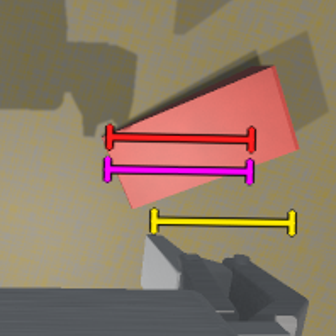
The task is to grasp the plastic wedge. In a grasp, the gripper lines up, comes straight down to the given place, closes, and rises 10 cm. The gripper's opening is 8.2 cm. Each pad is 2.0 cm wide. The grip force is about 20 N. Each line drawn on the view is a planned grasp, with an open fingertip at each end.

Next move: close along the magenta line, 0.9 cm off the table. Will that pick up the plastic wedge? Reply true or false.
false
